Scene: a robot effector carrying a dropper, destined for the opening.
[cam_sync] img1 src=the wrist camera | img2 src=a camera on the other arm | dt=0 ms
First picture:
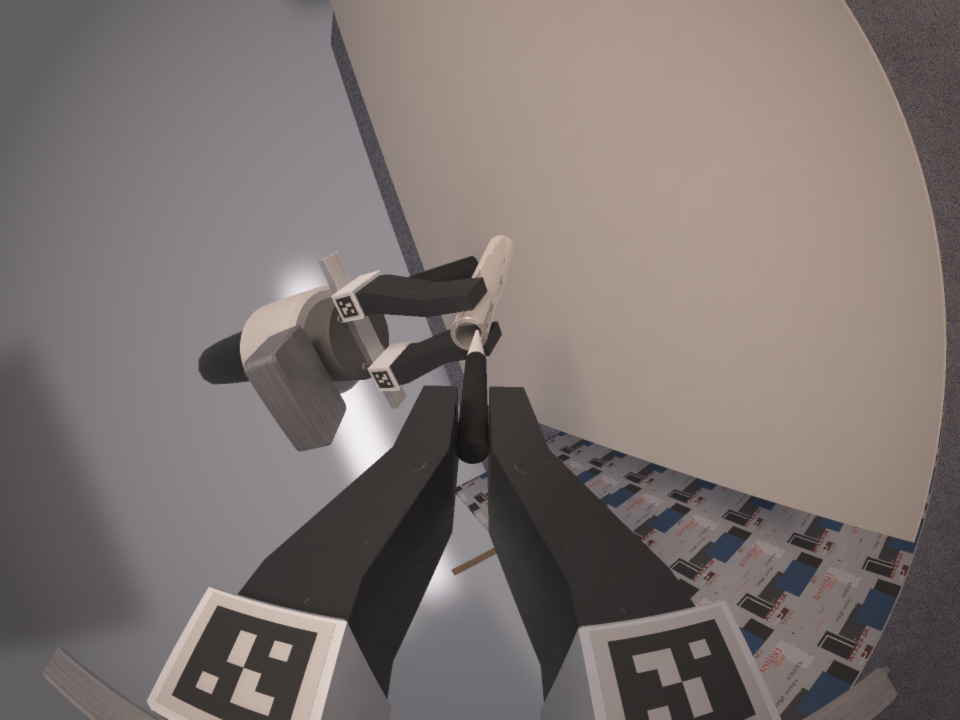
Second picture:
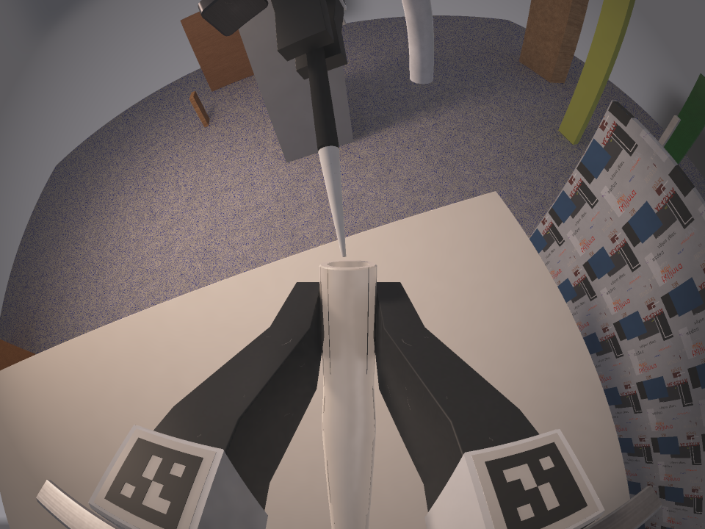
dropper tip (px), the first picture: [477, 331]
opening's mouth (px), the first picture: [468, 334]
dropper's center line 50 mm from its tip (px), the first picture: [475, 373]
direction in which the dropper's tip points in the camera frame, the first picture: [0.00, -0.35, 0.94]
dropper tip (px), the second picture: [343, 256]
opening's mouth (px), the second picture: [348, 264]
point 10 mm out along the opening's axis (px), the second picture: [348, 231]
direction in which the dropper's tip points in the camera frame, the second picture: [0.15, 0.99, -0.04]
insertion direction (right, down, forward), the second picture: [0.00, 0.99, 0.15]
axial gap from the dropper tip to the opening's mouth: 1.5 mm
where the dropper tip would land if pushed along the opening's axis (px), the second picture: [344, 261]
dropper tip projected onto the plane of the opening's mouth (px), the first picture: [477, 329]

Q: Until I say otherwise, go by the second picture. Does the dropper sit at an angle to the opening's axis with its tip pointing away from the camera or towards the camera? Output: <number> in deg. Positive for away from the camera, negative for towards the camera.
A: -11.6

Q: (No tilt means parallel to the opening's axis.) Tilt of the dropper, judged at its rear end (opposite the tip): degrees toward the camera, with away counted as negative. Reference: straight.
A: -11.6°

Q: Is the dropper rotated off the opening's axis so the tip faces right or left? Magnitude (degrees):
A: right, 8.2°

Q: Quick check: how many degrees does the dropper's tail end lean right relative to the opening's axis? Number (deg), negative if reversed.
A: -8.2

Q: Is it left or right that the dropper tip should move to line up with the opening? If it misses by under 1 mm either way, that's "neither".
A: right

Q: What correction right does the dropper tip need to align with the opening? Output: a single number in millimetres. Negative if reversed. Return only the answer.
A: 1.3

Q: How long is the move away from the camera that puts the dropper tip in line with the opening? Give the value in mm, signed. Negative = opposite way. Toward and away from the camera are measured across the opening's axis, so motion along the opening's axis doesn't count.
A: -4.9

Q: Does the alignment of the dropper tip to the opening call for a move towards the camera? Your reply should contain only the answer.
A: yes

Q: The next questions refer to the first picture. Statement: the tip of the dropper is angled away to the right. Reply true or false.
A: false

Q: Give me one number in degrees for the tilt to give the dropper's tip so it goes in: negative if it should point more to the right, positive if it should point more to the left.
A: -4.2°
